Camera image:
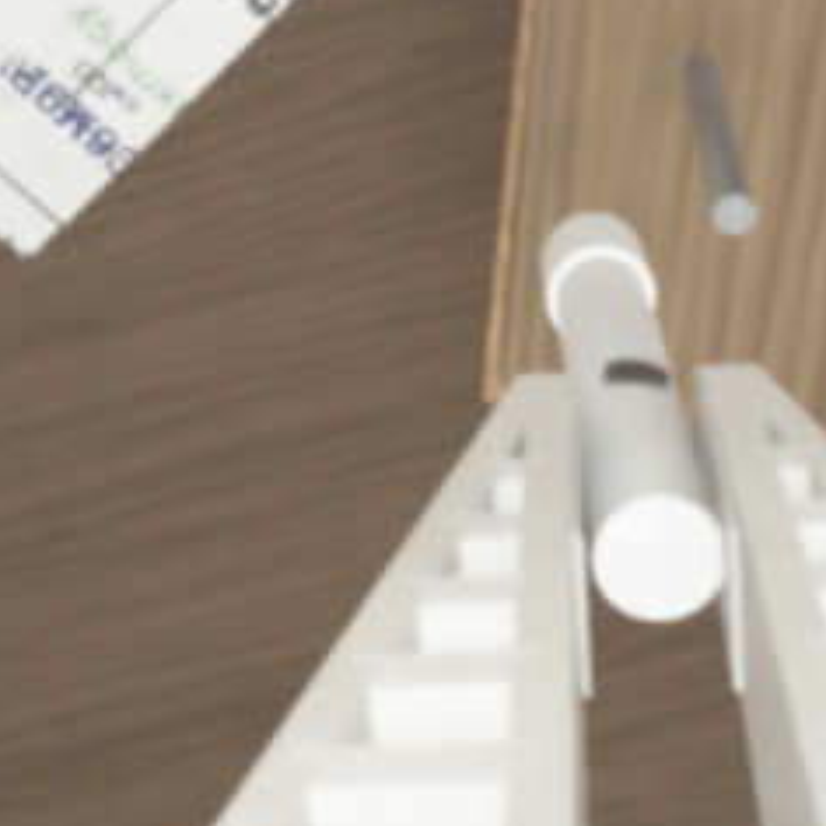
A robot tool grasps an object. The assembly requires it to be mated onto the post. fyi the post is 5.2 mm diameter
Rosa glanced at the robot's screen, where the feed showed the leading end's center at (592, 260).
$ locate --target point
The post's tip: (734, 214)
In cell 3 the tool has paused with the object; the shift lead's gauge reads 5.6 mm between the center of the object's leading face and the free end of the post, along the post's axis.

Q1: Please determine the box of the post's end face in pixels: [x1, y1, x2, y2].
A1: [713, 194, 756, 234]
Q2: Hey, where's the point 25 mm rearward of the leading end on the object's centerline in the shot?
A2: (609, 335)
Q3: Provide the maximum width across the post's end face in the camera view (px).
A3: 43 px
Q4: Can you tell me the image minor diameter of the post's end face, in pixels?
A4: 39 px
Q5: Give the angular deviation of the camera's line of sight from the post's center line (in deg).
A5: 24.5 degrees
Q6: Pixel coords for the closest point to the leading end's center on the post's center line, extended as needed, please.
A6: (739, 234)
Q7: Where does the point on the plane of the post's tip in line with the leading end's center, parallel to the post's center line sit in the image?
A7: (591, 240)
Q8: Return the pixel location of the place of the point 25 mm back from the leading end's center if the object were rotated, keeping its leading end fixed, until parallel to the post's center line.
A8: (596, 364)
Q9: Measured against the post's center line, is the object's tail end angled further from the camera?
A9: no
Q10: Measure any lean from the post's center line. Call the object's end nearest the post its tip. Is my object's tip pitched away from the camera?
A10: Yes.
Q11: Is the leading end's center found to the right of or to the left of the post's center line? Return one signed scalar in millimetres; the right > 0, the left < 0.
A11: -17.4
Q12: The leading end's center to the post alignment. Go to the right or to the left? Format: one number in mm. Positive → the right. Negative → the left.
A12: +17.4
